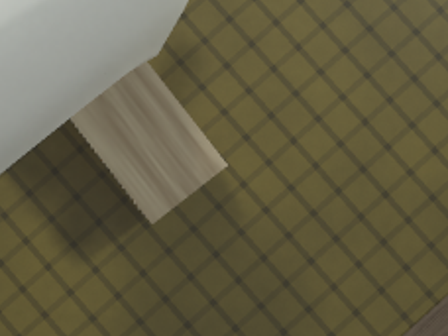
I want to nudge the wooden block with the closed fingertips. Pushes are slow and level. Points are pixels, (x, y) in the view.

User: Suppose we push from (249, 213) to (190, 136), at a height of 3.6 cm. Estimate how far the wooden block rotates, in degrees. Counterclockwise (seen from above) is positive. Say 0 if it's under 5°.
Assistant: 25
